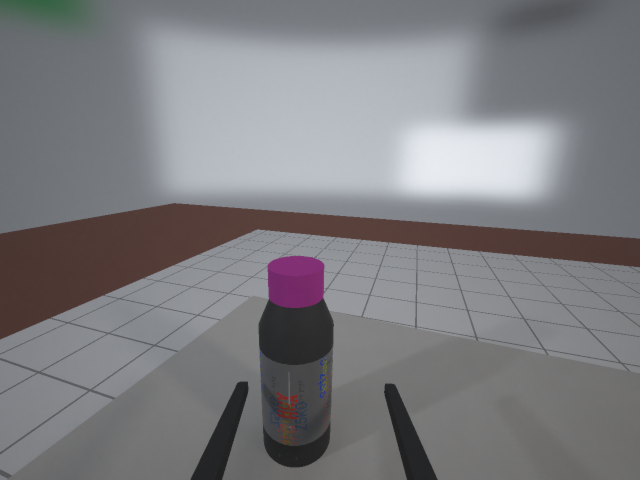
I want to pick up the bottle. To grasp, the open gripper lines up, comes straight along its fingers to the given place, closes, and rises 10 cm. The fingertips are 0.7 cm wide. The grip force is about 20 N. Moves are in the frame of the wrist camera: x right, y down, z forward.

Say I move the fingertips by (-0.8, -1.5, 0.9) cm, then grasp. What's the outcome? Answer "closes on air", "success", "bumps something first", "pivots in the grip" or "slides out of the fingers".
success

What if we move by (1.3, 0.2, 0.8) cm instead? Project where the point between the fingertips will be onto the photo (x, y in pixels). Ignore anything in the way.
(341, 383)

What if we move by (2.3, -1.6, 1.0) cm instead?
(359, 347)

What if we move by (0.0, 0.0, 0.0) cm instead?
(316, 387)

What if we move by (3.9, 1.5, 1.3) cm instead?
(388, 402)
